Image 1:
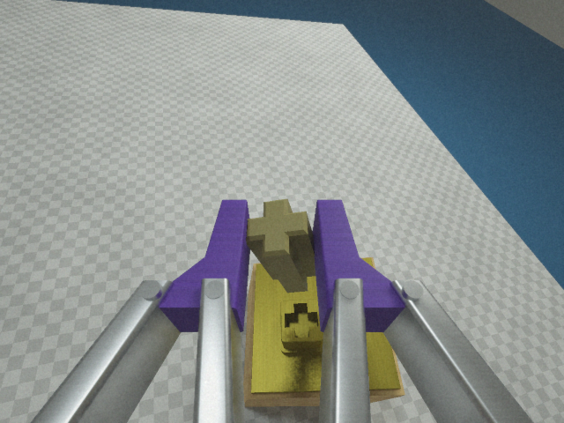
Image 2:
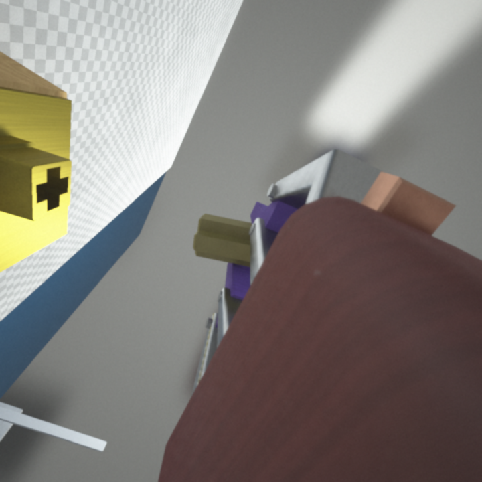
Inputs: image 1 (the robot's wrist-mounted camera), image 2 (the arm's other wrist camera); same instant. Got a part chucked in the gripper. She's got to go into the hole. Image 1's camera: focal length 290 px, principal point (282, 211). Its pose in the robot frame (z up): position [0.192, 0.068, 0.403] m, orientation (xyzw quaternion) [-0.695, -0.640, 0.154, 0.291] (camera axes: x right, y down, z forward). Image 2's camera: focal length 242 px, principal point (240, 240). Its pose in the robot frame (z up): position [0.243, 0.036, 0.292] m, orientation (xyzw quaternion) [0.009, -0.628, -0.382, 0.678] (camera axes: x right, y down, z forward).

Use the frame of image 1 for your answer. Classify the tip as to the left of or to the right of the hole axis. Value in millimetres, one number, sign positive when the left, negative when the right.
0.0
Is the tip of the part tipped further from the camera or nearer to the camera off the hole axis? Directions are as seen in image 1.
further
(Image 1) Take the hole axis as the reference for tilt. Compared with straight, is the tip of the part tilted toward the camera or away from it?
The tip is tilted 4° away from the camera.
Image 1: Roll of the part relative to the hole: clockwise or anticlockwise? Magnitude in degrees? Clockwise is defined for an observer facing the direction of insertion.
1° clockwise
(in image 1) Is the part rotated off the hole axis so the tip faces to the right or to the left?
right
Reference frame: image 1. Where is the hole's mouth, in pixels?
(301, 319)
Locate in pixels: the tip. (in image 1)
(297, 269)
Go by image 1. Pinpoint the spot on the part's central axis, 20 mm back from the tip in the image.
(286, 248)
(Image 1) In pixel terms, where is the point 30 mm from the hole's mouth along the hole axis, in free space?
(299, 301)
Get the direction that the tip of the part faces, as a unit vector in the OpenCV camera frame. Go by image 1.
[0.22, 0.53, 0.82]
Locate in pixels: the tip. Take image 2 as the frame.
(198, 234)
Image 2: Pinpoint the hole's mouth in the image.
(53, 189)
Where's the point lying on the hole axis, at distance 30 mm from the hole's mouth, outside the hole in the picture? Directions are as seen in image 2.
(120, 210)
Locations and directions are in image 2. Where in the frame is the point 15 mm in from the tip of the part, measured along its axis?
(228, 240)
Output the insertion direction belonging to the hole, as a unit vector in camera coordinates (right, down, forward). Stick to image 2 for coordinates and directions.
[-0.95, -0.30, -0.12]
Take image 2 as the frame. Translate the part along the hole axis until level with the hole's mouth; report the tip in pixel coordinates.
(53, 189)
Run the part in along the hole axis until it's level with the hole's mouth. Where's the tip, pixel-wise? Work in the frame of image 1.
(301, 319)
